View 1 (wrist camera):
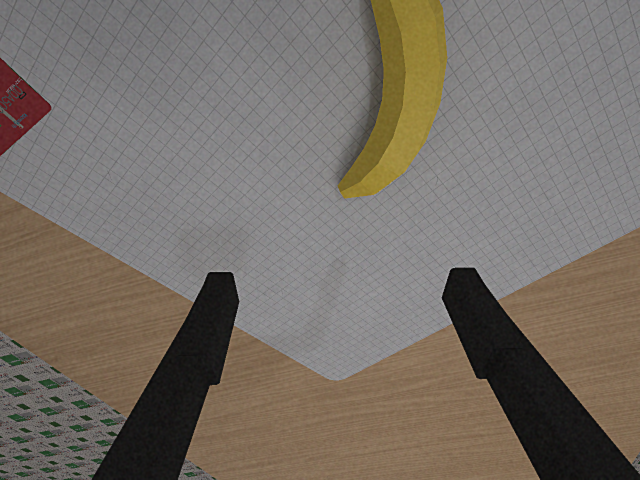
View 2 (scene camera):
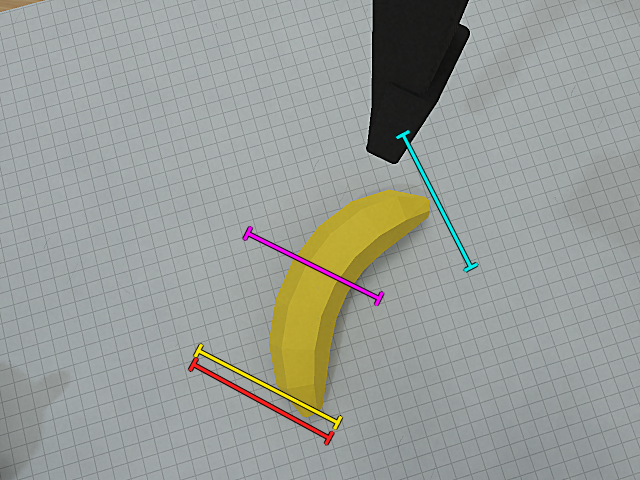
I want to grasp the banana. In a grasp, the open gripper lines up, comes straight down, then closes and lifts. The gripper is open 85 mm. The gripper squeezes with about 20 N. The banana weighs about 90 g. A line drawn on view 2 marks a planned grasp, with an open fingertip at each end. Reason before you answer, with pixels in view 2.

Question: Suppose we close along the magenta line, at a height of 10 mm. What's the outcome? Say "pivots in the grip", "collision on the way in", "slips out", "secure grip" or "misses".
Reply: Open fingertips: (247, 233) and (379, 298)
Way in: clear.
The fingers overlap it by 21 mm from their tips.
Width at the pads: 36 mm
Once gripped, the pads press on it head-on.
Weight: about 90 g
Center of mass: (332, 283), 8 mm horizontally from the middle of where it's gripped
The pads can hold that.
Answer: secure grip
